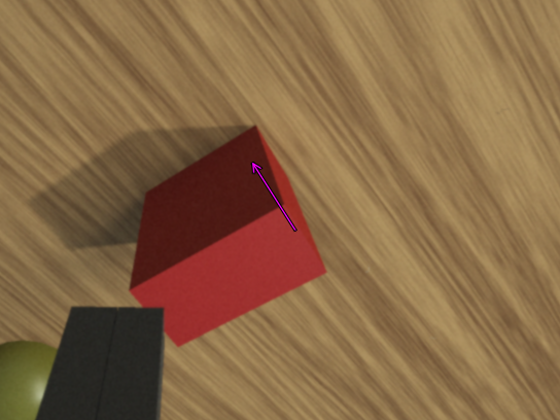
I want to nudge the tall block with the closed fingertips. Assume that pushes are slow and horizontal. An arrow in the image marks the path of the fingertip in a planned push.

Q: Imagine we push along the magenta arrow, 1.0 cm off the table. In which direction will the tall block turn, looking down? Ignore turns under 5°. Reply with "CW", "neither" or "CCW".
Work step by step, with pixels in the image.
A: The push goes from [295, 230] to [253, 163].
In the image, it goes mostly up.
The center of mass is at [220, 225]. Projected to the push's height, it's at [217, 195].
The push's line passes right of the center of mass.
Pushing up, right of the center of mass, turns it counterclockwise.
Answer: CCW
